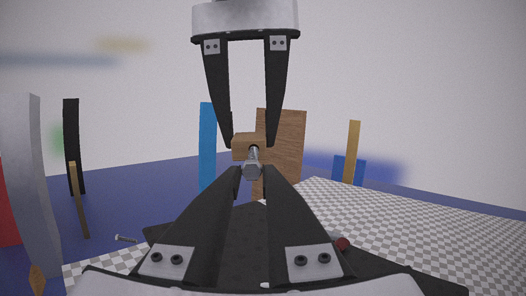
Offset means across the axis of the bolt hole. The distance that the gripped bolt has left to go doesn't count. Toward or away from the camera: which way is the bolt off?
Away from the camera
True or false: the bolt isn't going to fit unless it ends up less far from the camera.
True
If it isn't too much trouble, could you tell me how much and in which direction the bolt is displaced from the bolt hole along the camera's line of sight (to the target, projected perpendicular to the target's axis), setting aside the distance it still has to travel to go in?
1.7 mm away from the camera
